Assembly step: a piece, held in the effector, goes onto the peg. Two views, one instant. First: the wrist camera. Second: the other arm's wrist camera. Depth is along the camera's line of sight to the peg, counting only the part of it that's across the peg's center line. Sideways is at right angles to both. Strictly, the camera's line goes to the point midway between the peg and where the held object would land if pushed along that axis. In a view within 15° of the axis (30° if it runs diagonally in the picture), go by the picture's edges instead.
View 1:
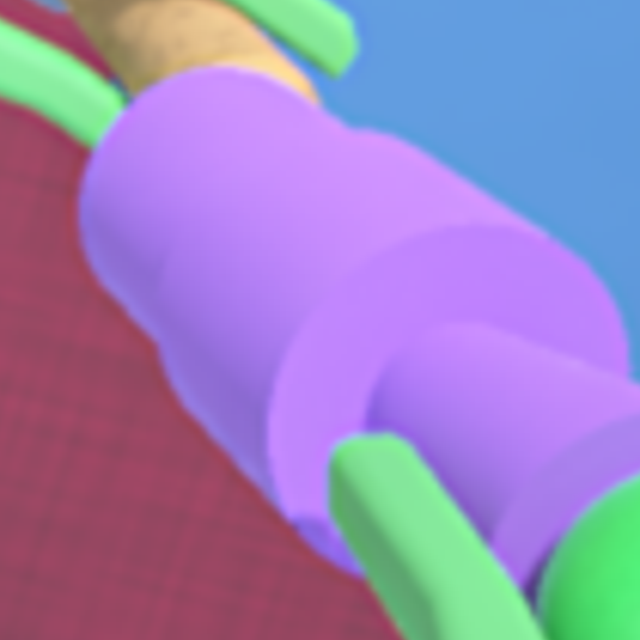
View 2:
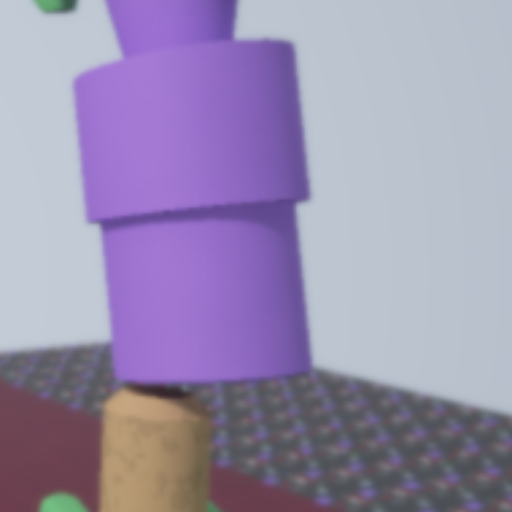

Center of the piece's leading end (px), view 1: (207, 196)
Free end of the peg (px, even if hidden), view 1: (254, 135)
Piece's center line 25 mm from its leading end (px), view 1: (368, 336)
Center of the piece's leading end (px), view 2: (210, 374)
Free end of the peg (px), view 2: (157, 391)
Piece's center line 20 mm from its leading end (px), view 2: (192, 198)
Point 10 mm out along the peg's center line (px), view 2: (161, 304)
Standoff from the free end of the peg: 2.2 mm
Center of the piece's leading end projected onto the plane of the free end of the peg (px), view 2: (209, 393)
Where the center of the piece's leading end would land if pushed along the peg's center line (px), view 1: (200, 186)
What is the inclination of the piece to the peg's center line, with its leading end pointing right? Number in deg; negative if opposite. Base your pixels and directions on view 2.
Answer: +7
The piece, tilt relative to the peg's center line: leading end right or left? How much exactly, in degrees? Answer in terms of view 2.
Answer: 7° right
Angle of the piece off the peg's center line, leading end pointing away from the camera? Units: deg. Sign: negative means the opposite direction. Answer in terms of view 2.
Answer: -5
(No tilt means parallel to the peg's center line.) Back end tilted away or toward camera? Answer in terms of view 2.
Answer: away
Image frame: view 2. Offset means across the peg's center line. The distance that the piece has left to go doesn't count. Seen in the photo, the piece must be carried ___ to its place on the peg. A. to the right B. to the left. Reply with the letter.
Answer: B
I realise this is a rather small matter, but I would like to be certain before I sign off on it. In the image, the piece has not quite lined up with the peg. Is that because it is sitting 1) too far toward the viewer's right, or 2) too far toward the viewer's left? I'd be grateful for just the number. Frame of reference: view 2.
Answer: 1
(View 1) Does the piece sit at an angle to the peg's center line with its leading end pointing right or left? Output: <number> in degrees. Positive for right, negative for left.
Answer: -9
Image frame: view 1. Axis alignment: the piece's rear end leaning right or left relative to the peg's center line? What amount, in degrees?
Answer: 9° right
